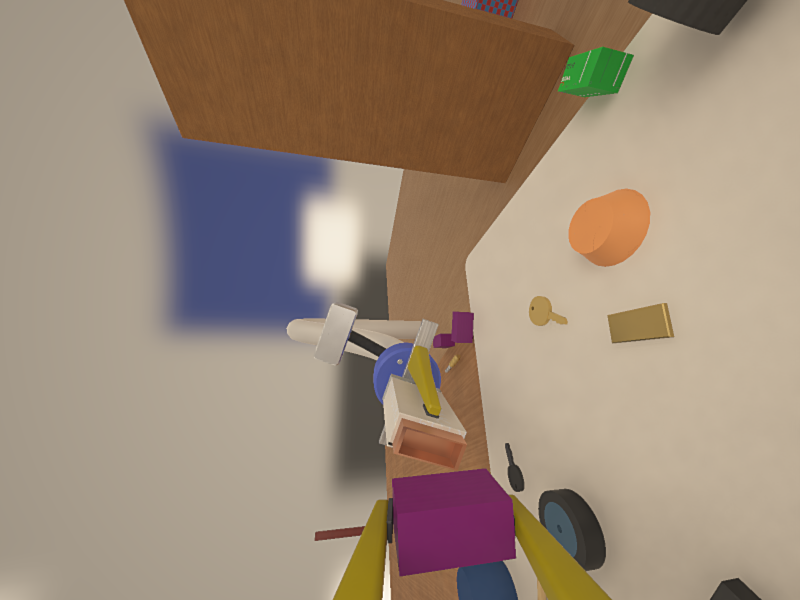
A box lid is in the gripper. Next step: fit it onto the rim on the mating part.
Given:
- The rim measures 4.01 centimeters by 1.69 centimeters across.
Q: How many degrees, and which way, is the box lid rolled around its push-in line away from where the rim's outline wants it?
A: 21° counterclockwise.

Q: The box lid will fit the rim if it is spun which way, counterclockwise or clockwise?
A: clockwise

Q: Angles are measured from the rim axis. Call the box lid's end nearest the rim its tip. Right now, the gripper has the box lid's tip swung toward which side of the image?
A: Left

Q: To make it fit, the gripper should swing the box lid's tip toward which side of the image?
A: Right

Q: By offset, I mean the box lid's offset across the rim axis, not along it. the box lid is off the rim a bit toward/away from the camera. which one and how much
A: away, 1.1 mm

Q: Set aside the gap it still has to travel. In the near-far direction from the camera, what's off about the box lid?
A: It's too far from the camera.

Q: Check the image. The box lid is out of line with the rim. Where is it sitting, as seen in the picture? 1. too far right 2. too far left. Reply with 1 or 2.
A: 2

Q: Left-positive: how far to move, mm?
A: -3.0 mm

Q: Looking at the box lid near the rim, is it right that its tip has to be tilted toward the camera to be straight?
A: Yes

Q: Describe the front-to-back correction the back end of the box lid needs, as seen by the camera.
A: Leaning away from the camera
